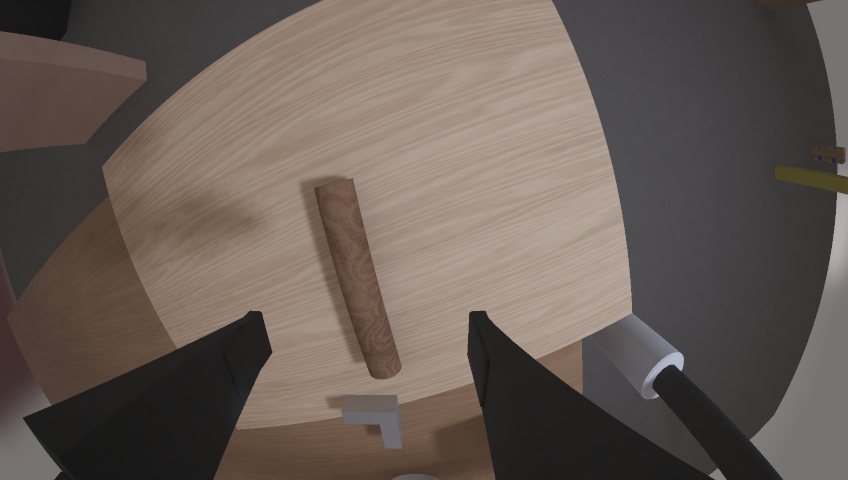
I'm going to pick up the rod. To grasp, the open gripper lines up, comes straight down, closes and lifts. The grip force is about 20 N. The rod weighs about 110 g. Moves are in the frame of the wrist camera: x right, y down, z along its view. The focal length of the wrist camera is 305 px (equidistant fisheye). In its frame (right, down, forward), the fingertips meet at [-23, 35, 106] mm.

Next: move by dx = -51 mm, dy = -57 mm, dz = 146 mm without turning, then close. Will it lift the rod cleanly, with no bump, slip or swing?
No

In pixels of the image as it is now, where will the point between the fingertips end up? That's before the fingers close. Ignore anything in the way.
[336, 214]
